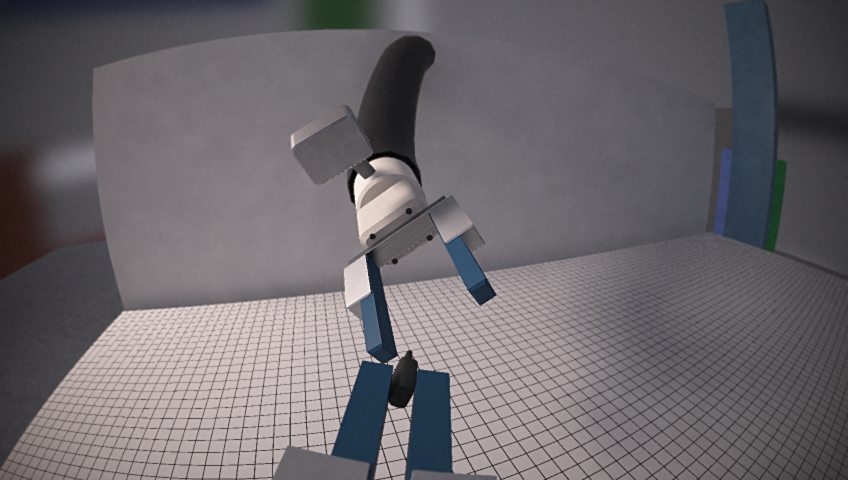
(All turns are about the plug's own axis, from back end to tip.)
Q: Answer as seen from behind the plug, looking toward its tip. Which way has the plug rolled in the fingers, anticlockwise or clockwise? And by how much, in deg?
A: clockwise, 15°
